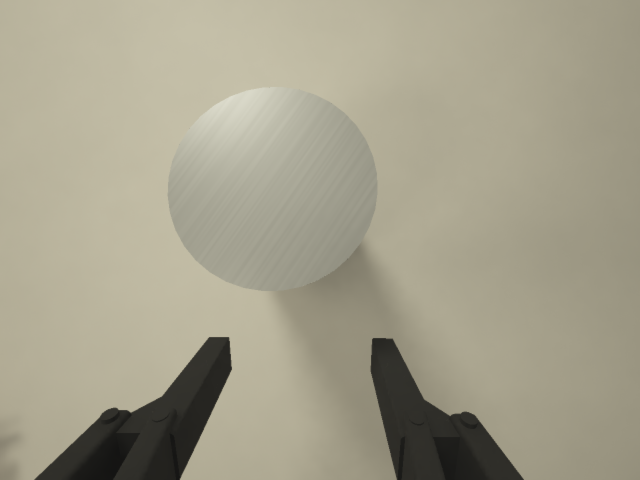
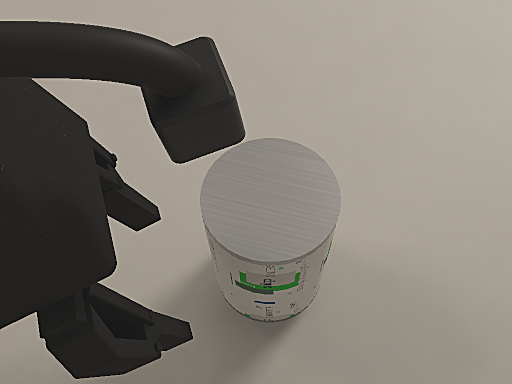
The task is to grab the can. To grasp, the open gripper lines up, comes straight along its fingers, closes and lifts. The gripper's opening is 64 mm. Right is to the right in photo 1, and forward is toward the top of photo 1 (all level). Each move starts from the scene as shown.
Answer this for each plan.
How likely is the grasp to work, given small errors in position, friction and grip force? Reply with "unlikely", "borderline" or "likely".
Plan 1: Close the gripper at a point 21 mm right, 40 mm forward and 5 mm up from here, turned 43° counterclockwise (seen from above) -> unlikely
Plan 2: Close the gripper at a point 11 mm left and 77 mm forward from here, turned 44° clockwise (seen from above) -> unlikely
